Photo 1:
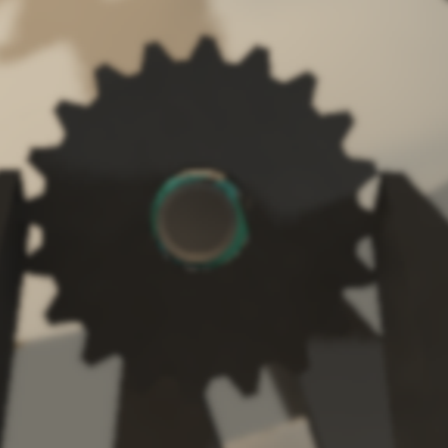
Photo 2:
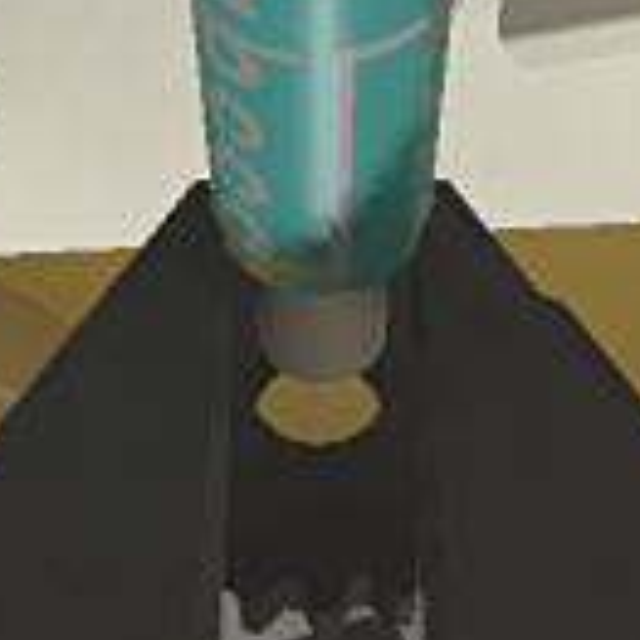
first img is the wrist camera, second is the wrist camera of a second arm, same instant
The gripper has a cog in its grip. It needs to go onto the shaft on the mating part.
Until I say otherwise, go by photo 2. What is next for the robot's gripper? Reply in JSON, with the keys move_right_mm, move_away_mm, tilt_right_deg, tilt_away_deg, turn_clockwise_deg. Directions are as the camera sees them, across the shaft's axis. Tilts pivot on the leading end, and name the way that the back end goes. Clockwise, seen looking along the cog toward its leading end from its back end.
{"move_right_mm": 0.4, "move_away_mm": 0.2, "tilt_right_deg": 0, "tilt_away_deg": 0, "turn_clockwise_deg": 0}
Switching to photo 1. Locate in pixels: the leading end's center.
[200, 219]
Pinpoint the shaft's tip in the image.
[197, 221]
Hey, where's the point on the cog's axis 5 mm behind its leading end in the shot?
[200, 217]
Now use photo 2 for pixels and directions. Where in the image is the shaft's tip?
[322, 332]
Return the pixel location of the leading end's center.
[317, 382]
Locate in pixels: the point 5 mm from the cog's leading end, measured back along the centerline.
[318, 408]
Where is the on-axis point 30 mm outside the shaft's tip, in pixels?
[322, 481]
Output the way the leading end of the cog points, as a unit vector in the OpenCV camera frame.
[0.00, -0.55, -0.84]
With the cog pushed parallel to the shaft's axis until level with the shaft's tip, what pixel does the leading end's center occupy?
[317, 334]
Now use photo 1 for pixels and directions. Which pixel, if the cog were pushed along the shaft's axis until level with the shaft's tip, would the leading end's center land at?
[200, 221]
